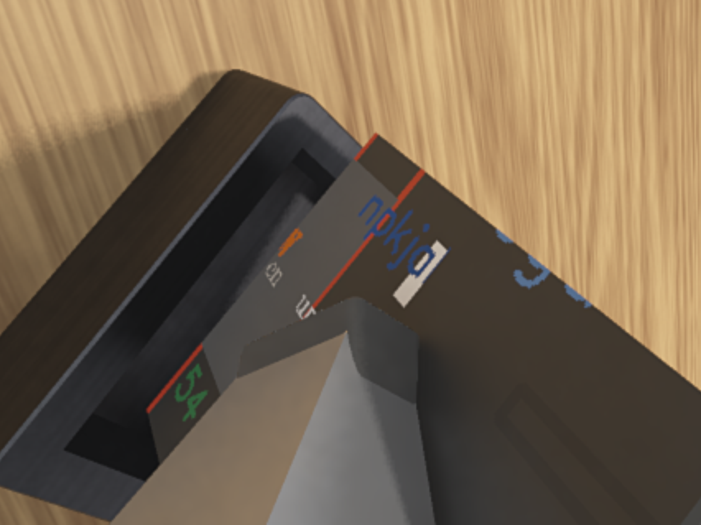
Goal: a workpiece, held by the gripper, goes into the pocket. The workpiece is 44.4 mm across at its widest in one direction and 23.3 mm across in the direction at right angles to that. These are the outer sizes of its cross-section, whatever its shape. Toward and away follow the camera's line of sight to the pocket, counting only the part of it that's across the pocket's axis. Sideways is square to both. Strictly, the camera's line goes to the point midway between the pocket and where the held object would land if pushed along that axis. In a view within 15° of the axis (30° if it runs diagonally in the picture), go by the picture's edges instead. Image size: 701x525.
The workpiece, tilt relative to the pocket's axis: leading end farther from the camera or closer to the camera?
farther

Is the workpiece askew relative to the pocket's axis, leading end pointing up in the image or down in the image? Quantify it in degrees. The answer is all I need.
12° up

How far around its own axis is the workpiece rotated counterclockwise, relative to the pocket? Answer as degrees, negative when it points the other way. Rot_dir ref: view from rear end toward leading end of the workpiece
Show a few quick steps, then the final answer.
Across its leading end, its midline runs from (222, 432) to (427, 180)
Matched to the pocket, that would run from (211, 427) to (435, 188)
So it's rolled about 5° counterclockwise
Answer: 5

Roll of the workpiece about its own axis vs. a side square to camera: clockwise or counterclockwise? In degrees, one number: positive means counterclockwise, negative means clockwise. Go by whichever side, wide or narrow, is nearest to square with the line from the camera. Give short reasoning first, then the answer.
Across its leading end, its midline runs from (222, 432) to (427, 180)
Square to the camera, that would run from (184, 406) to (453, 213)
So it's rolled about 20° counterclockwise
Answer: 20

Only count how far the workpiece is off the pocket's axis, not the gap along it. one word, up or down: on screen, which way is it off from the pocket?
up

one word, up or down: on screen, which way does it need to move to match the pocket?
down

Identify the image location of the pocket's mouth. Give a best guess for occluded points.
(256, 330)

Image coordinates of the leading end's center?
(326, 304)

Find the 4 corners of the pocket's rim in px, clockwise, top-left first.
(302, 147), (403, 240), (212, 507), (62, 450)

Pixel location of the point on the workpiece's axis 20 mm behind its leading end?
(387, 394)

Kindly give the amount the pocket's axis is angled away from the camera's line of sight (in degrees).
39

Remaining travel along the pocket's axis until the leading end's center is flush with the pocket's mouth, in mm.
10.8 mm

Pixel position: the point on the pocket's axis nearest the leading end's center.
(294, 364)

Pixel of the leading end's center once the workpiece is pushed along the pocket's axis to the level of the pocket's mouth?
(286, 275)
